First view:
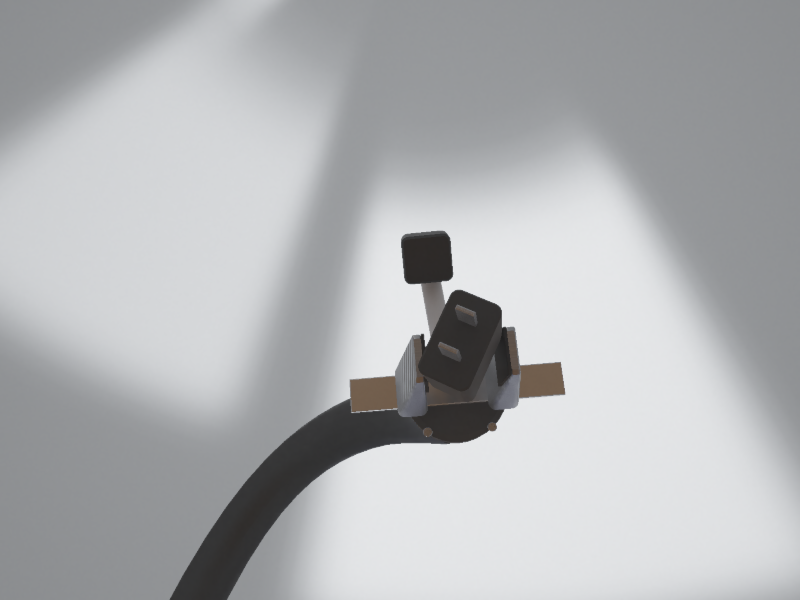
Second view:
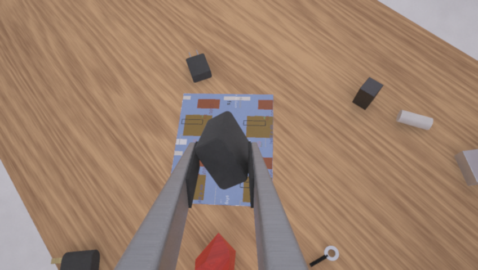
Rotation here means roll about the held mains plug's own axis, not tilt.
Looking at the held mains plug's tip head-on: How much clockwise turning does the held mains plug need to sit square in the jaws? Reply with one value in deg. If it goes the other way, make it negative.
-30
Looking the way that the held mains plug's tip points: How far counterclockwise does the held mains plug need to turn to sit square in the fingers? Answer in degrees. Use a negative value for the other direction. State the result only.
-30
